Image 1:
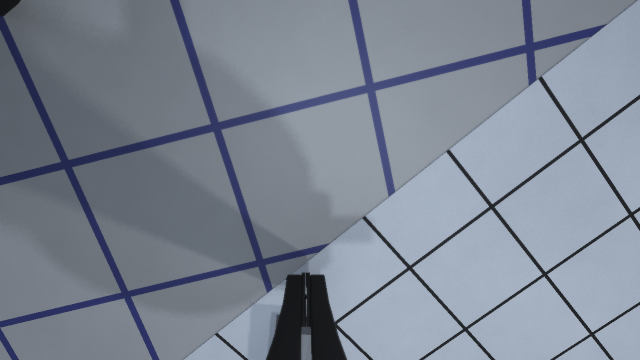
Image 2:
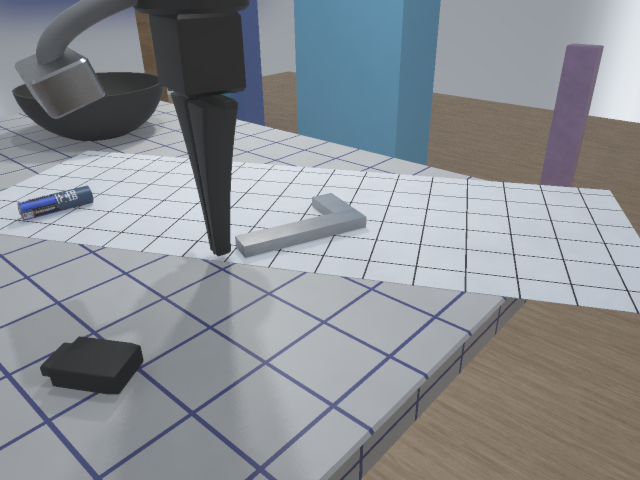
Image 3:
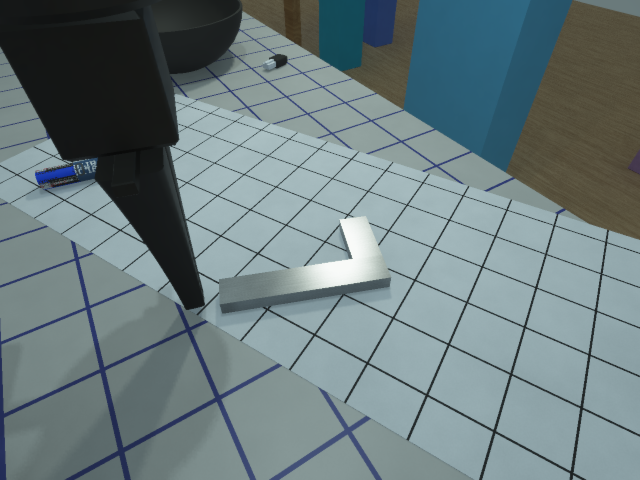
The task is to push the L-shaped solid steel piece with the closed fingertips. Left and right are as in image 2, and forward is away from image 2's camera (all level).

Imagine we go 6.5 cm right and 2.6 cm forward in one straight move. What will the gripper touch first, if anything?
The L-shaped solid steel piece
